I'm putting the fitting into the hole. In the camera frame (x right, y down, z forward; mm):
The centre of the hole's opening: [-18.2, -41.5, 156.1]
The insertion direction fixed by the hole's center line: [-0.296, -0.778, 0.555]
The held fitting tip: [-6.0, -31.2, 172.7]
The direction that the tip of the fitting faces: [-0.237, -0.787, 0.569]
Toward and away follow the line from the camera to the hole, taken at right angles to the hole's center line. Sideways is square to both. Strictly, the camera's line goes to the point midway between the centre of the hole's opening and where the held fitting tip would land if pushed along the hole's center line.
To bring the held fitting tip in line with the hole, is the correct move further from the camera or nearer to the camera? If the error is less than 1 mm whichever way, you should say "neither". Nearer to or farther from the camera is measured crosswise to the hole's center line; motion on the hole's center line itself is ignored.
nearer
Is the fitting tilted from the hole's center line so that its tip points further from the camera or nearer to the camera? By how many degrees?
further, 1.1°
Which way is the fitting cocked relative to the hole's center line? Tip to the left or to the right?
right
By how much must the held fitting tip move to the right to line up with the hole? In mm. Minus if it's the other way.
-7.4
